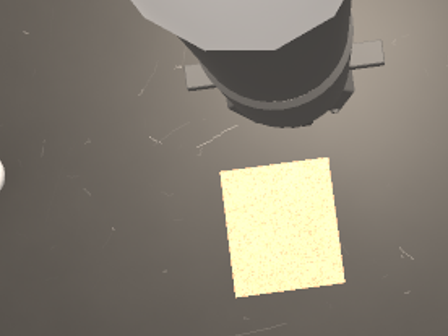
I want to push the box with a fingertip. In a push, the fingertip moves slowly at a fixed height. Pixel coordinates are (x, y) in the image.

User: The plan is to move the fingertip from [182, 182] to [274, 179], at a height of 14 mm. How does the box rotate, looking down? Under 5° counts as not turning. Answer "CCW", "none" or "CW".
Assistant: CW
